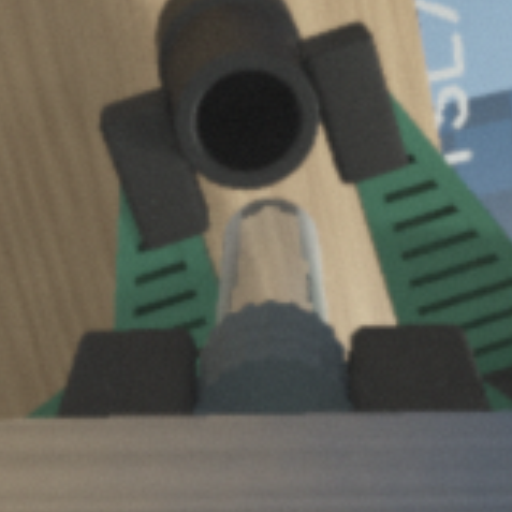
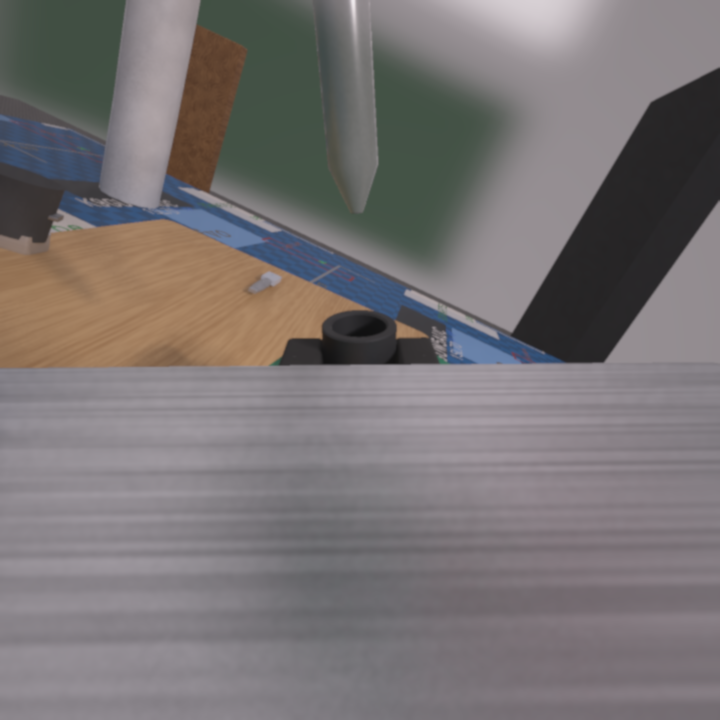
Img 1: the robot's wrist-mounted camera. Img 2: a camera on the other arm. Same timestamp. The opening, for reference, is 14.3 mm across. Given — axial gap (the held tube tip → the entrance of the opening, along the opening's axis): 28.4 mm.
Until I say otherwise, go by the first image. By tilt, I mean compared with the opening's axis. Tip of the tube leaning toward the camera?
No
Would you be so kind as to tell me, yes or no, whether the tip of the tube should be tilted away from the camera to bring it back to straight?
No
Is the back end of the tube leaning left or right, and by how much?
Left, 4°
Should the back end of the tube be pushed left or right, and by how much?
Right, 4°
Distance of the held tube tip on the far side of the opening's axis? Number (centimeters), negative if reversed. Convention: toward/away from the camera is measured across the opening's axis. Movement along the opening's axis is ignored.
0.21
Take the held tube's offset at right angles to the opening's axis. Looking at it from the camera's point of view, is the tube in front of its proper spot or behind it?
behind
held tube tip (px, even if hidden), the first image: [270, 216]
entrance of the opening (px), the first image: [247, 123]
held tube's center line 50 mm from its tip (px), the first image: [273, 398]
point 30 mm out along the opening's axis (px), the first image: [269, 205]
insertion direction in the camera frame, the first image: [-0.09, -0.46, 0.88]
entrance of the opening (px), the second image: [359, 324]
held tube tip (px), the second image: [356, 212]
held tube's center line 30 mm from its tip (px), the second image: [344, 52]
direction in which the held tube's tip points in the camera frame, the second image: [0.07, 0.91, 0.42]
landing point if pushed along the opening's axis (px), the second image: [357, 327]
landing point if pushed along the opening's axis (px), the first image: [249, 137]
